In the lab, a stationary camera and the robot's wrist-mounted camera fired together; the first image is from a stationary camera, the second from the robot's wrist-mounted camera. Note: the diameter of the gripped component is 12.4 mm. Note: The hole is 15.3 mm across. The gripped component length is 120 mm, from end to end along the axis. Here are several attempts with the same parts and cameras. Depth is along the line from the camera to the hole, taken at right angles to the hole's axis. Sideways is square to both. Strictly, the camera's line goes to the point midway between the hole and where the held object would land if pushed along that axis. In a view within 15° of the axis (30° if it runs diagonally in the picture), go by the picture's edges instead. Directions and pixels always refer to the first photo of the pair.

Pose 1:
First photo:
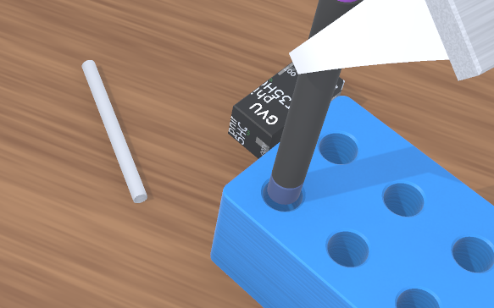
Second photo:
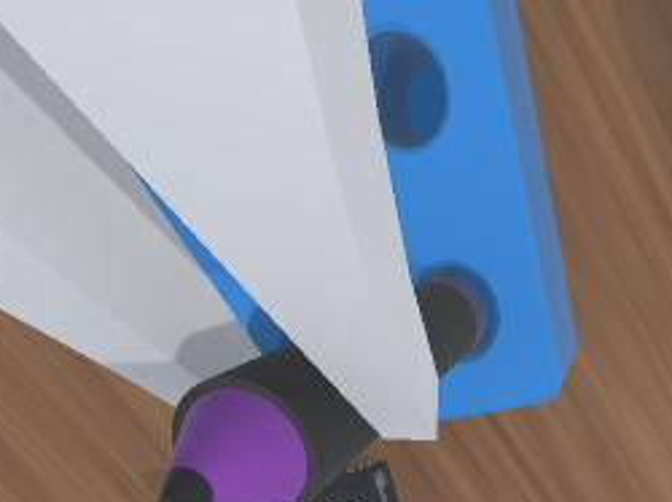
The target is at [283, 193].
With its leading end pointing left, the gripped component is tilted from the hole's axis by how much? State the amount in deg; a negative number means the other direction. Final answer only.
0

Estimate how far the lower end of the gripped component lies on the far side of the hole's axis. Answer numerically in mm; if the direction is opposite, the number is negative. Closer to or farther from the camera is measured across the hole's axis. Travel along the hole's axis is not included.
0.1

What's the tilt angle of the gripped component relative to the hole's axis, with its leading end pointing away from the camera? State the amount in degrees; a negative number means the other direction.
0

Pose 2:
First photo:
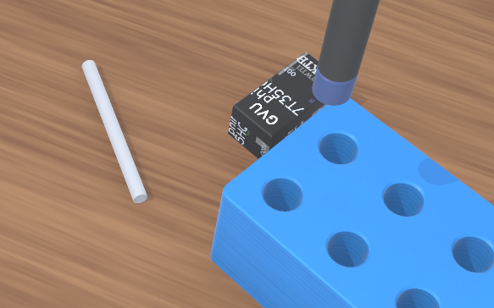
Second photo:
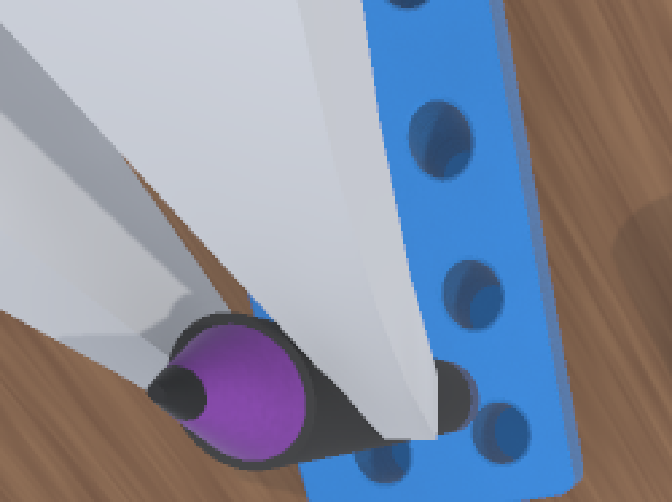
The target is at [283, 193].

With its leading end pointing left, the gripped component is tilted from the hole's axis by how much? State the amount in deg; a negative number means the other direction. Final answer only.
-2

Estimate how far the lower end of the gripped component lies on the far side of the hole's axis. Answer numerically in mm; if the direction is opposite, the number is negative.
-3.9

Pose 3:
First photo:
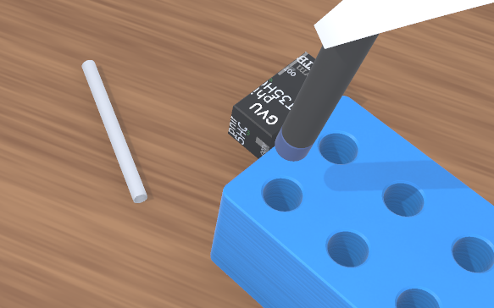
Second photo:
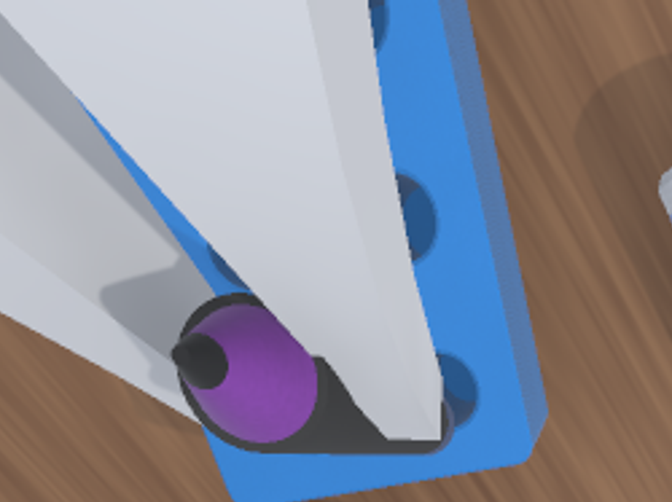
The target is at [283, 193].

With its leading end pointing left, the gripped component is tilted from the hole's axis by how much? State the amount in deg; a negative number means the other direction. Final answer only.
6

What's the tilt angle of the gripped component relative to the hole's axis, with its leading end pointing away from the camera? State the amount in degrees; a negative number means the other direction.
10

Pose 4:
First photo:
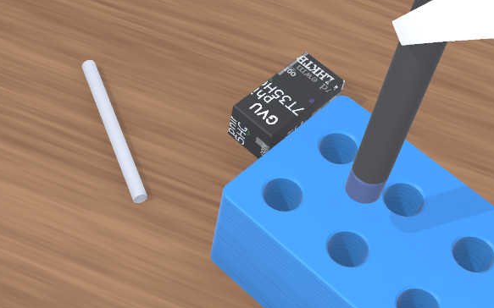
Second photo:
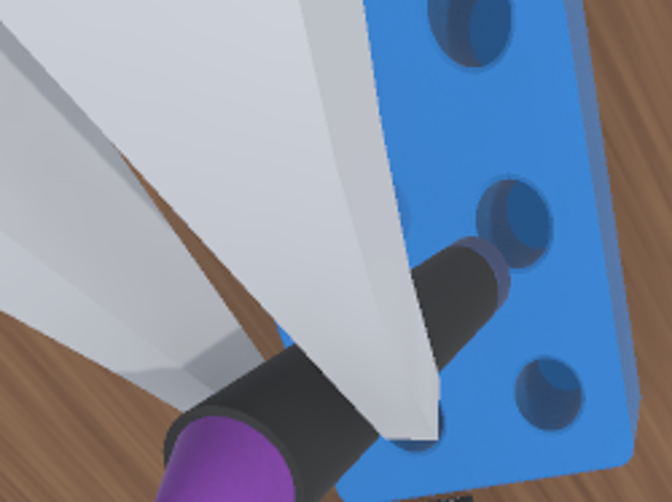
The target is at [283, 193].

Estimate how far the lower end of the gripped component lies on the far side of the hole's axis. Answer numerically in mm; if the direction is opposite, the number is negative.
-8.4

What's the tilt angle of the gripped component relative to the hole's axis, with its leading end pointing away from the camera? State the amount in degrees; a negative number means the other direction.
-3
